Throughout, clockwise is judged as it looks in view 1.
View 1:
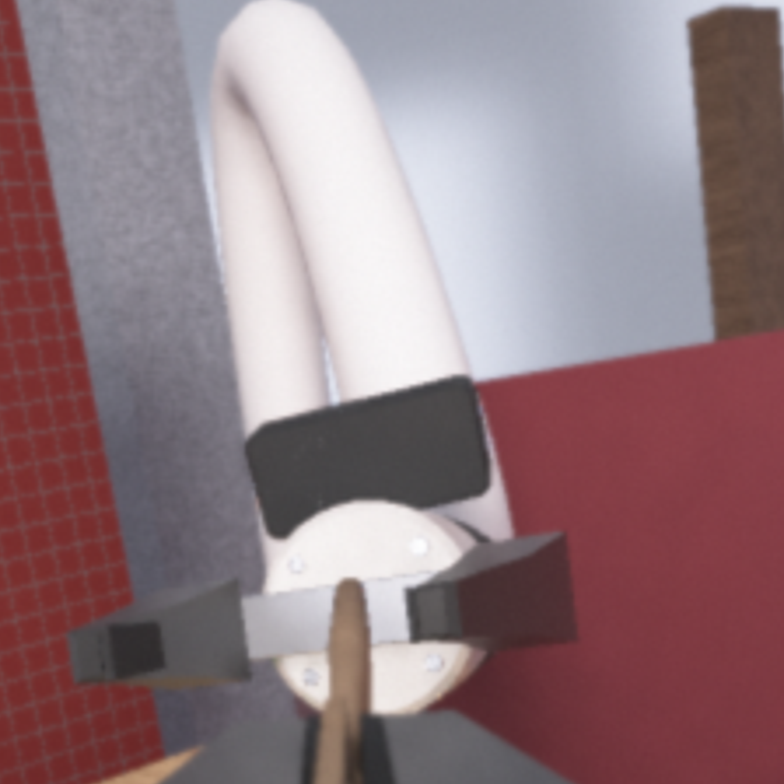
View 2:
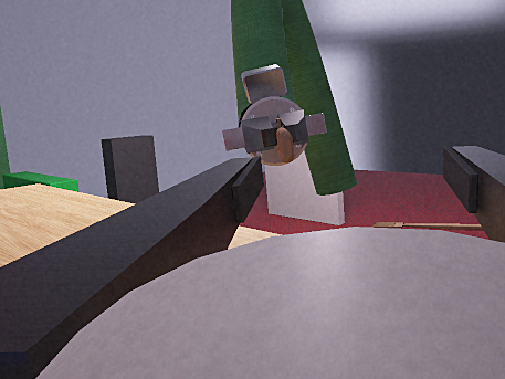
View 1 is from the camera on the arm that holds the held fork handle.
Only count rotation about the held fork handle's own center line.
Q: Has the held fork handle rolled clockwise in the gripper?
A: no
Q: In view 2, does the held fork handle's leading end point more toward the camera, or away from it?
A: toward
